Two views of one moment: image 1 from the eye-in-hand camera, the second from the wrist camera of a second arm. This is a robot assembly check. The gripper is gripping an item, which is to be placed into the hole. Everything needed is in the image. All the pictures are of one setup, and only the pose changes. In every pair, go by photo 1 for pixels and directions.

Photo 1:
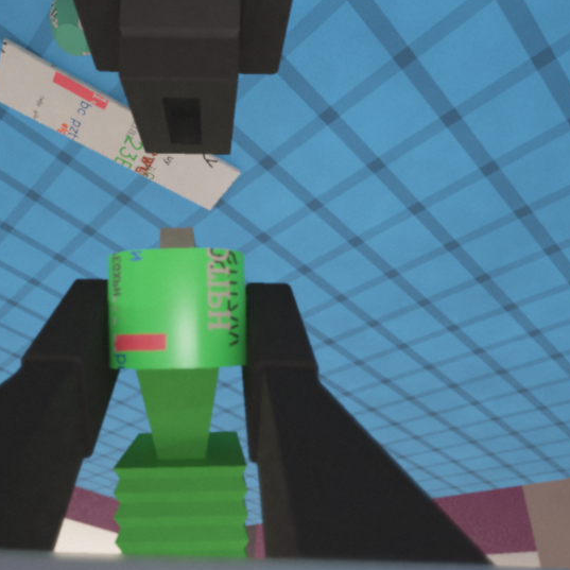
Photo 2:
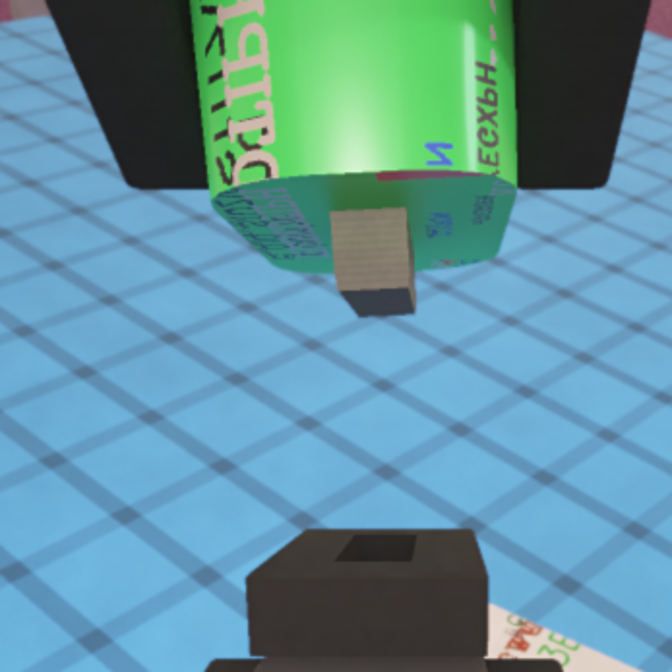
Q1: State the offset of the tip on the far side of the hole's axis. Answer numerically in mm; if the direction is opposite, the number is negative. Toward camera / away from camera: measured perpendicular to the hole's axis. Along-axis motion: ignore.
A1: 2
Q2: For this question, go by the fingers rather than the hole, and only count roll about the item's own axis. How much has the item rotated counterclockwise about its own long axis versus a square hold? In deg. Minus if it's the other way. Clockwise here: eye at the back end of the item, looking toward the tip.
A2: 0
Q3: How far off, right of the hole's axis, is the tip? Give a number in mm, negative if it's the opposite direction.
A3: 0
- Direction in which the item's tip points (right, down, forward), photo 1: [-0.02, -1.00, 0.01]

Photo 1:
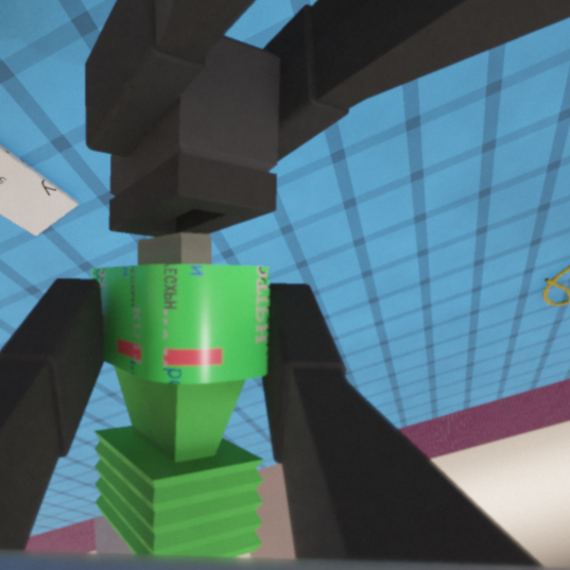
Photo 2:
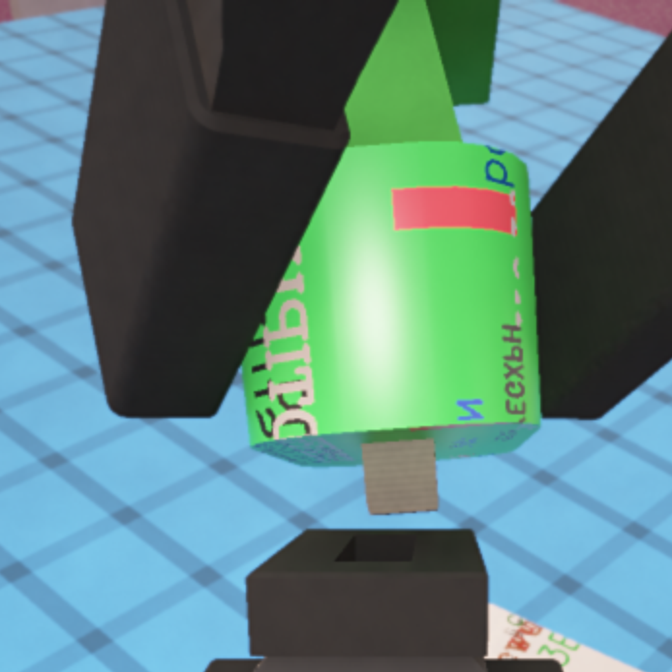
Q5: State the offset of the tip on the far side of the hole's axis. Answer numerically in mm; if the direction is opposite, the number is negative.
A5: -1
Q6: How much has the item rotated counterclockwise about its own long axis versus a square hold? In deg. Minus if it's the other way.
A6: -30
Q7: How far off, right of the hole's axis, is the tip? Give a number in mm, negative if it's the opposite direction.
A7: -3
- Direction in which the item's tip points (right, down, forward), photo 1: [0.01, -0.99, -0.11]
